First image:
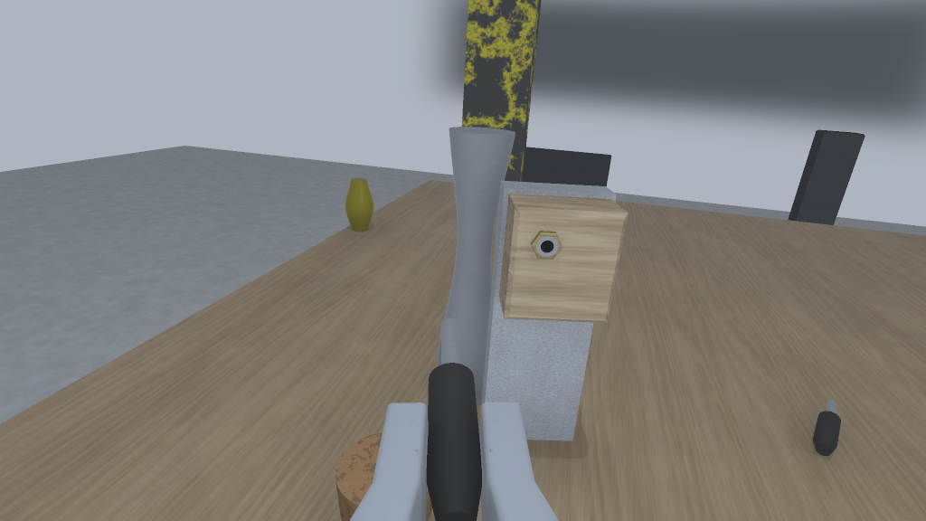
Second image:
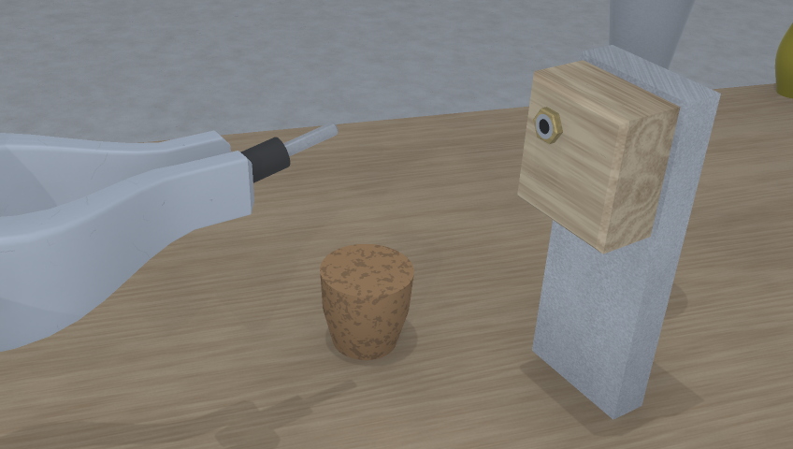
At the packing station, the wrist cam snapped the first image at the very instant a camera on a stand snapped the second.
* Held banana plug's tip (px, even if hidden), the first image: (449, 322)
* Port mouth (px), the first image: (547, 246)
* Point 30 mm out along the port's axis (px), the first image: (567, 282)
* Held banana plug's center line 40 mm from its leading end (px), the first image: (454, 479)
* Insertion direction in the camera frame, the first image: [-0.02, -0.36, 0.93]
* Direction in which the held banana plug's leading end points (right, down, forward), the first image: [-0.05, -0.52, 0.85]
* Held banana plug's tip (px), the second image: (335, 127)
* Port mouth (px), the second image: (544, 126)
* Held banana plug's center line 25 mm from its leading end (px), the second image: (259, 161)
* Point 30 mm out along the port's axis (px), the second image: (460, 148)
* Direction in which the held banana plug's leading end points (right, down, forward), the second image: [0.81, -0.42, 0.40]
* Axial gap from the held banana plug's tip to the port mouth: 50.7 mm
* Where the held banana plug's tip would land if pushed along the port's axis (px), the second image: (475, 95)
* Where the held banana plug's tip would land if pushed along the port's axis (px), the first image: (450, 249)
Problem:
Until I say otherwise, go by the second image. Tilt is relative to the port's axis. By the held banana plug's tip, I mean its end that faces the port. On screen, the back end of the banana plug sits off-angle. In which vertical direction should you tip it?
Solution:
Up
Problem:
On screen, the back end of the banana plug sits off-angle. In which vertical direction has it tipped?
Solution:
Down
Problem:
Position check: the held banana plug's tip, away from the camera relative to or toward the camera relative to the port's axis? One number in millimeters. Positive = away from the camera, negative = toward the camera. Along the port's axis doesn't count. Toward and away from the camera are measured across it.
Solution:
+29.1
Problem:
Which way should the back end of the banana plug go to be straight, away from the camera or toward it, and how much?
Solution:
Toward the camera, 3 degrees.
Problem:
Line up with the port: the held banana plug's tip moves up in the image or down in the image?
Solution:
Down
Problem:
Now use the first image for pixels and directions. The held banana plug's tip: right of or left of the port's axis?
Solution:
Left
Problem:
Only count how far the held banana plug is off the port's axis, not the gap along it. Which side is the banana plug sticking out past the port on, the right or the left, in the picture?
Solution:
left
